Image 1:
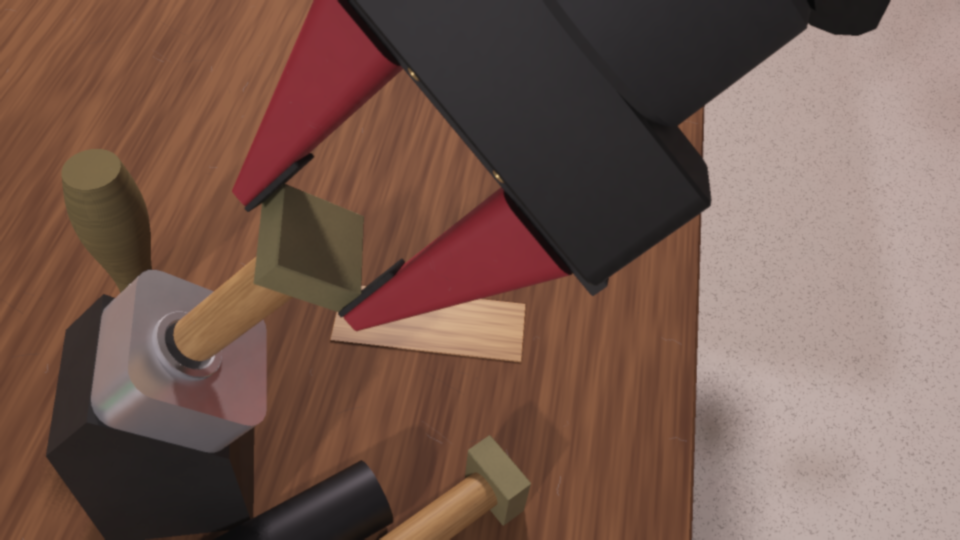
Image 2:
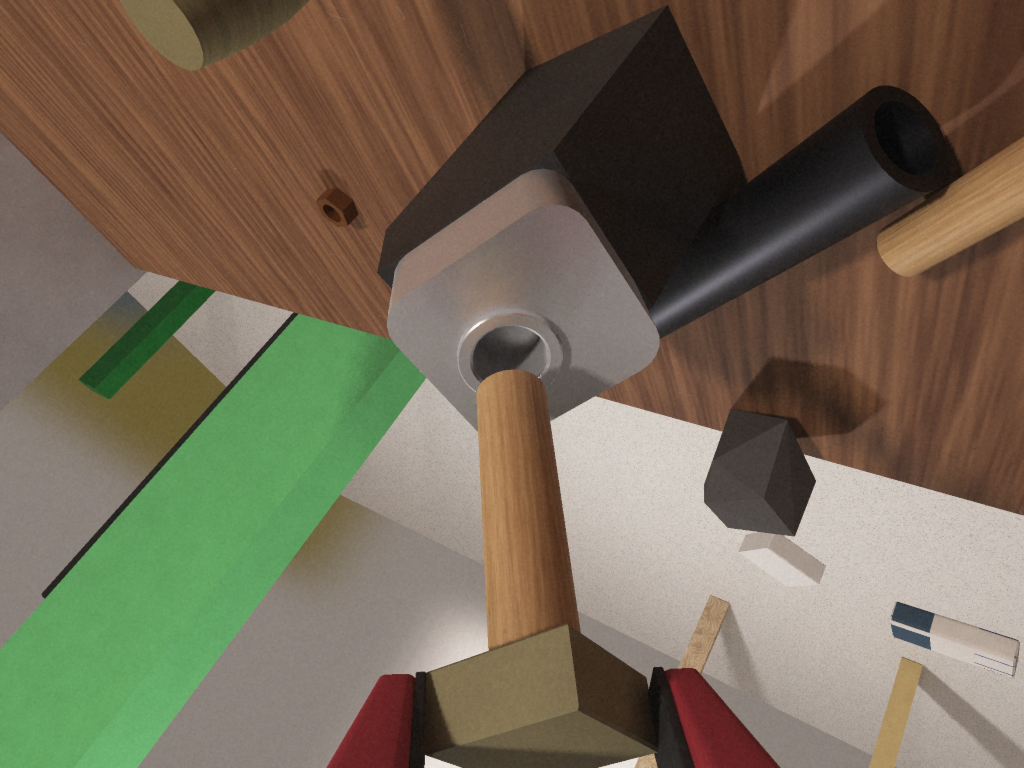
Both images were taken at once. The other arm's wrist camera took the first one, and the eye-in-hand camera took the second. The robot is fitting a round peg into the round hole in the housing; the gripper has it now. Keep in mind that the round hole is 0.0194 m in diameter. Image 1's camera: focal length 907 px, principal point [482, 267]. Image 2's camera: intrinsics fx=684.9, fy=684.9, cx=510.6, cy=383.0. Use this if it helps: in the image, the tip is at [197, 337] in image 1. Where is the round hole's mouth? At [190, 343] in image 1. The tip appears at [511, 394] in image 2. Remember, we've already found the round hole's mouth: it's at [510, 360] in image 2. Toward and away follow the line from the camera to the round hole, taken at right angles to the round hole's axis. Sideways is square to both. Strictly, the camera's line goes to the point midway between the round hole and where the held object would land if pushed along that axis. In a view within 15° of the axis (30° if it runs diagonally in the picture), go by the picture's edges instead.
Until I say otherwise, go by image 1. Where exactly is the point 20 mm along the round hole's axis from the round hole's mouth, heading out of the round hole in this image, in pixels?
[221, 318]
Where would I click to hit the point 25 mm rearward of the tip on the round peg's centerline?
[230, 311]
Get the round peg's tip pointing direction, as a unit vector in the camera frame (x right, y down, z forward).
[-0.66, 0.41, 0.63]
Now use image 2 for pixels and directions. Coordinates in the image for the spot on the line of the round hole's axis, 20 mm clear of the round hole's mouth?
[516, 407]
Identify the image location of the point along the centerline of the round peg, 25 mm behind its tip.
[518, 475]
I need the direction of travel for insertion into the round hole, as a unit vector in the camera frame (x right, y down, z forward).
[-0.07, -0.58, 0.81]
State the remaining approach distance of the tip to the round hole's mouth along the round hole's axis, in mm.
9.0 mm
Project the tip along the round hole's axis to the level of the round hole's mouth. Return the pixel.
[508, 373]
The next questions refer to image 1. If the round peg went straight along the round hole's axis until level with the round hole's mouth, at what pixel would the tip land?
[183, 349]
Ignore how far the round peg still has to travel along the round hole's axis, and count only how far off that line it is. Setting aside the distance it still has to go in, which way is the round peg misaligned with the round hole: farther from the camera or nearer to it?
Nearer
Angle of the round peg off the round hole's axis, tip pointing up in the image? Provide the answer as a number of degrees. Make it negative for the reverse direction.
+1
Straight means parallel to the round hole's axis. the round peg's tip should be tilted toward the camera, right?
yes
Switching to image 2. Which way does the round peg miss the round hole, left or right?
left
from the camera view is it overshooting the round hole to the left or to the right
to the left
